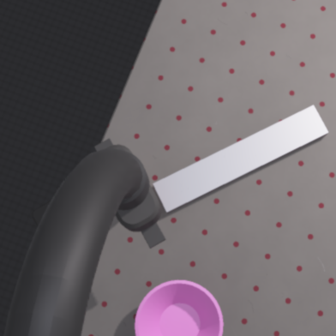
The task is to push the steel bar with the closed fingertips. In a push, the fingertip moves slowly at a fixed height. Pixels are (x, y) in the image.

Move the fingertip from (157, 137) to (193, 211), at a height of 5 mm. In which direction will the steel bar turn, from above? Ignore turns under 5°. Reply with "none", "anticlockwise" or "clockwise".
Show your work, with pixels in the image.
In the image, it goes mostly down.
The center of mass is at (241, 159).
The push's line passes left of the center of mass.
Pushing down, left of the center of mass, turns it counterclockwise.
Answer: anticlockwise
